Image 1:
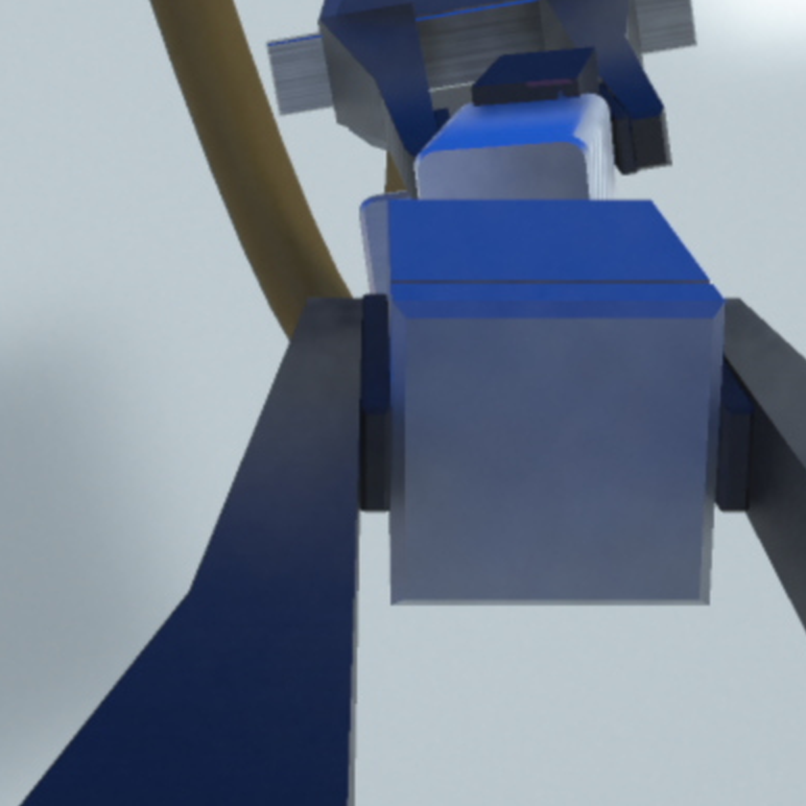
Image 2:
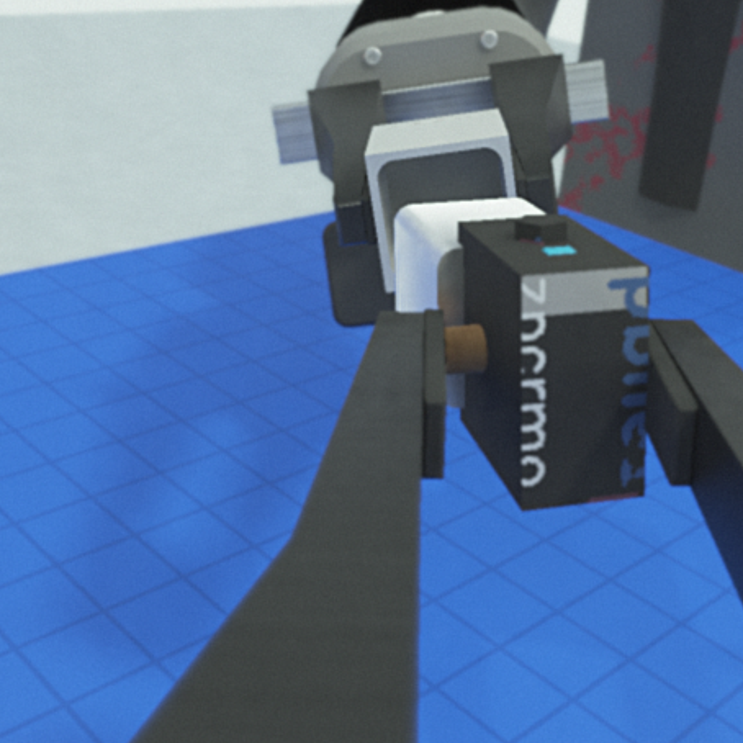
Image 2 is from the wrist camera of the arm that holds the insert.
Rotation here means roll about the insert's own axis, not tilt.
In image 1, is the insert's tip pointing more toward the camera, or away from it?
Toward
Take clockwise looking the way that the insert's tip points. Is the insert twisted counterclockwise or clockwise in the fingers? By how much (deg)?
Counterclockwise, 2.6°
